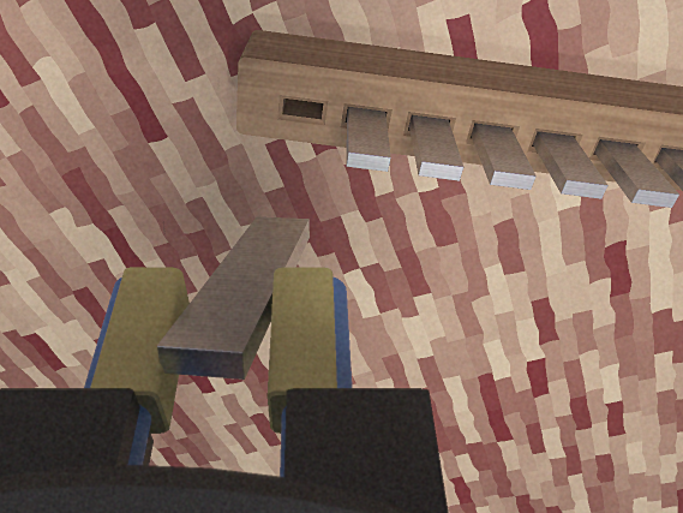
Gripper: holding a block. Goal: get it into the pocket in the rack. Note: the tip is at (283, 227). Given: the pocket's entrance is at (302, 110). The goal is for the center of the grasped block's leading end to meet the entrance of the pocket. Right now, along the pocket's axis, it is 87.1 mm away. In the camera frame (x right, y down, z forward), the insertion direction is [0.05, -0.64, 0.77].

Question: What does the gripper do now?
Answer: Swing the block's rear end 7.7° to the right and 11.9° away from the viewer, pivoting on its tip. Twist it 8.0° clockwise, as seen from its rear end. Shift the block 1.7 mm away from the viewer. Then slide it straight in.
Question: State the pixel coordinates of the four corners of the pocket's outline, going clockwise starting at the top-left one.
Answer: (283, 99), (323, 104), (321, 121), (281, 115)
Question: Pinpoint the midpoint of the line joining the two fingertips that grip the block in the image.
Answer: (231, 289)
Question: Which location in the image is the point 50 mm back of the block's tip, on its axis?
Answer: (233, 308)
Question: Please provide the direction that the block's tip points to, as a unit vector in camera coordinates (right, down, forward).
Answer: [0.15, -0.45, 0.88]
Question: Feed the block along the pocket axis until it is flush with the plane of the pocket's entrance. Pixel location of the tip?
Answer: (303, 106)
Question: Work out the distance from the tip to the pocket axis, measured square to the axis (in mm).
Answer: 1.7 mm
